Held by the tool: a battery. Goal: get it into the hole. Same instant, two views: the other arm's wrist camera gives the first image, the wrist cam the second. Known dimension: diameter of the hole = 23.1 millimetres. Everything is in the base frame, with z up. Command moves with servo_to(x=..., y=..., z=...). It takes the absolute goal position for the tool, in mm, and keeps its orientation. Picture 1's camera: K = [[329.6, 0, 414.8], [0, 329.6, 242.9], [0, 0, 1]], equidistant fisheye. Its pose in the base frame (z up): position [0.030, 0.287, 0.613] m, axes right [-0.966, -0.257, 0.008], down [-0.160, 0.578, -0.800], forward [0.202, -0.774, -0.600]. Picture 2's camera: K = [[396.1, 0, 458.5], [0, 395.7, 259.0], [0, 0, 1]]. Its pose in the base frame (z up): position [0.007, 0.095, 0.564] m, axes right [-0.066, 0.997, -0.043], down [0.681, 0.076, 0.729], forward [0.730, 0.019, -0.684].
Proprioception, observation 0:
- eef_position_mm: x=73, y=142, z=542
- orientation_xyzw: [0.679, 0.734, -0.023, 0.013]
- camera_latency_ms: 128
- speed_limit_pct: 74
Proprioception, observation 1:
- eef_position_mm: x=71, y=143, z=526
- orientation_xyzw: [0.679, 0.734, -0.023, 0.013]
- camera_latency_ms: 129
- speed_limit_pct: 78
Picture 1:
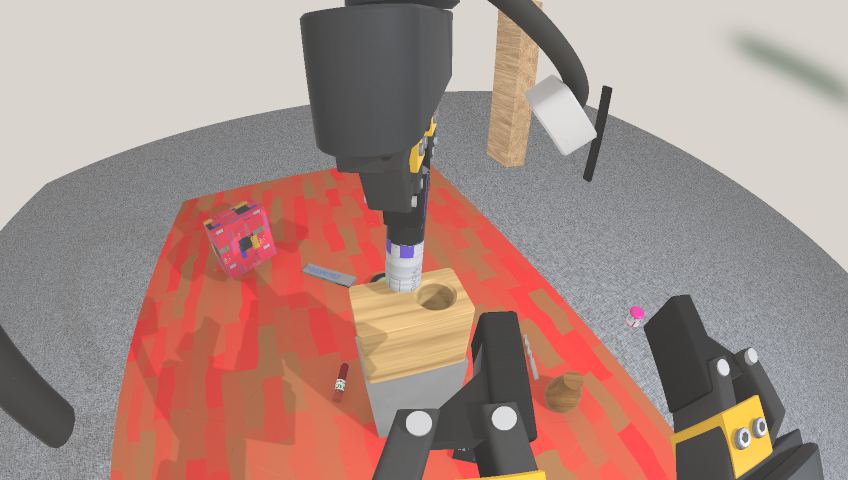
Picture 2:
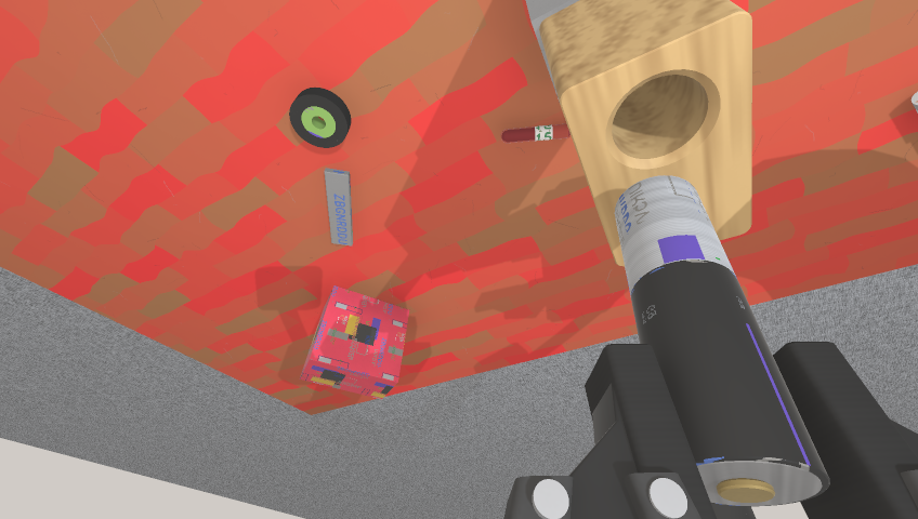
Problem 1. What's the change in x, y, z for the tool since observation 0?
x=-2, y=1, z=-16
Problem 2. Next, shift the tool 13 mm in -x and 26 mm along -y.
servo_to(x=58, y=117, z=526)
